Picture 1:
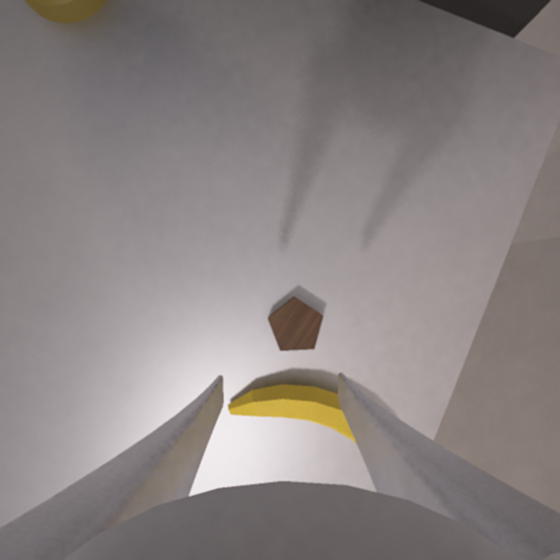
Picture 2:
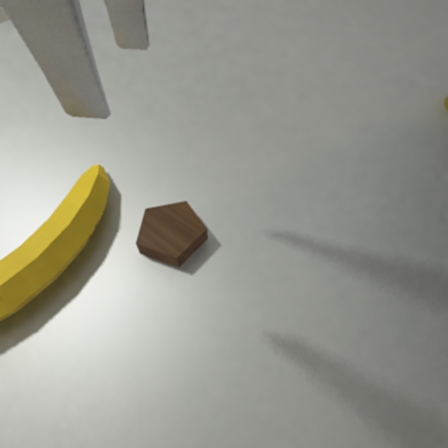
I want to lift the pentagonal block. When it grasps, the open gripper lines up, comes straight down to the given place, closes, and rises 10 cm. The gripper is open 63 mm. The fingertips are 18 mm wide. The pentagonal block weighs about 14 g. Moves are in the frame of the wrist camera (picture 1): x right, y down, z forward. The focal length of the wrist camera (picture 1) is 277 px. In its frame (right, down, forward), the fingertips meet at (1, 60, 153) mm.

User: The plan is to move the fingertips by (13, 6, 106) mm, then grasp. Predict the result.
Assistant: It's held firmly, and lifts cleanly.

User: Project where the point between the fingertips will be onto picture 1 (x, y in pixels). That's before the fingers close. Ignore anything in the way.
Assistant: (294, 351)

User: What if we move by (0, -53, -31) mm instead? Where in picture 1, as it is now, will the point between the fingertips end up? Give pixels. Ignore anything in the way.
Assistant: (281, 295)

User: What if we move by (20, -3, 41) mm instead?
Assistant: (309, 362)

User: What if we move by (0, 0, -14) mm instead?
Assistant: (281, 400)

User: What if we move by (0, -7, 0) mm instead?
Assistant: (280, 375)
